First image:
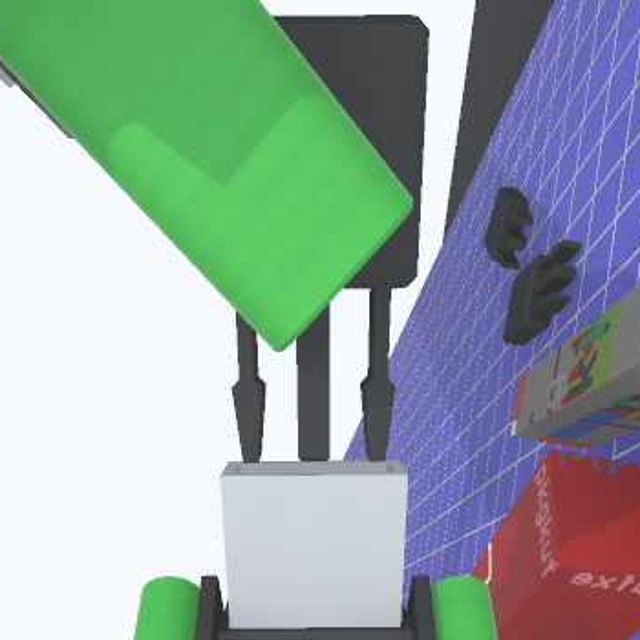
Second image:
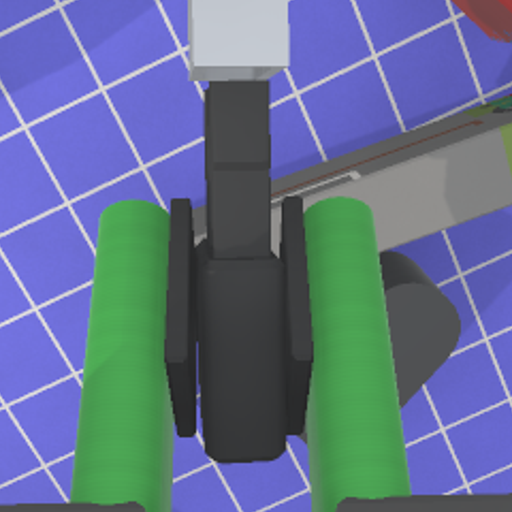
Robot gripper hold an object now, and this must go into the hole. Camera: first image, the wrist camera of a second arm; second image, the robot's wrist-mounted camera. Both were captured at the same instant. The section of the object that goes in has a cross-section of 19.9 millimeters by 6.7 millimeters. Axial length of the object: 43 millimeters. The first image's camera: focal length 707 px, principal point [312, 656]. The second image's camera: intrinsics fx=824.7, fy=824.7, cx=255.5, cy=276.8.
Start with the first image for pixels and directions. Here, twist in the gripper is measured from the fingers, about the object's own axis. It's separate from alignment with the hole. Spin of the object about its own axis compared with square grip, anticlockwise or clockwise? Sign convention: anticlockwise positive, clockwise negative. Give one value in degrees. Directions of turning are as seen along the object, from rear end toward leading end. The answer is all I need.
-4

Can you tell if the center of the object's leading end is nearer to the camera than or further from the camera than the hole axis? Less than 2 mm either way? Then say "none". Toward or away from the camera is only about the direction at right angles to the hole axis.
none

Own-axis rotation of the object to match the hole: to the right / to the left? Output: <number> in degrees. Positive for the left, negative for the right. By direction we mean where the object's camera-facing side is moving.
0

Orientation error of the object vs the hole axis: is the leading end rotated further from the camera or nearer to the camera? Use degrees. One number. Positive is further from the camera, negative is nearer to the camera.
0
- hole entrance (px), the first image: [313, 467]
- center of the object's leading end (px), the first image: [313, 457]
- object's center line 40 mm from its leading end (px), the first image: [311, 69]
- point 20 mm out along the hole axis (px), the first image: [312, 296]
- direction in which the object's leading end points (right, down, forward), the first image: [0.01, 0.90, 0.43]
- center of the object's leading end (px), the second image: [233, 85]
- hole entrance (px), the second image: [233, 74]
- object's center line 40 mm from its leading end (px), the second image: [239, 405]
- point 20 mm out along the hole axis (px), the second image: [236, 240]
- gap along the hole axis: 1 mm
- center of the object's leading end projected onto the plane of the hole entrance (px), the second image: [233, 74]
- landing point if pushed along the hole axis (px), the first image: [314, 467]
